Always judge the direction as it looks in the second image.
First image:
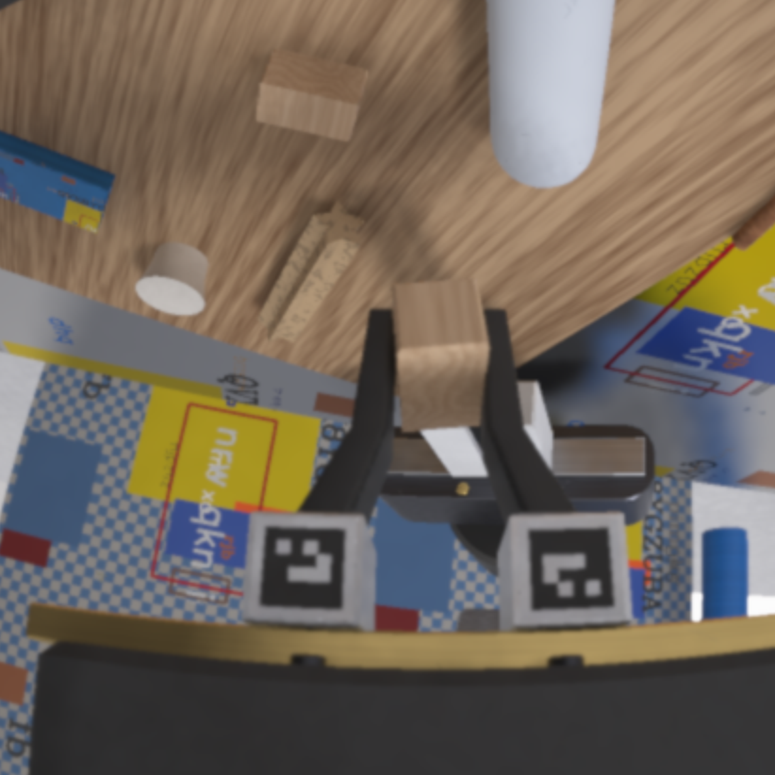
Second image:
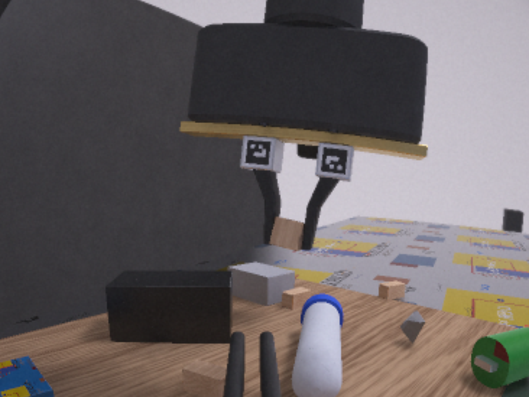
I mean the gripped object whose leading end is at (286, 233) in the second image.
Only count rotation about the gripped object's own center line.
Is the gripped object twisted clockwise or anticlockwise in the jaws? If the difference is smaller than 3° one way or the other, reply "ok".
Clockwise
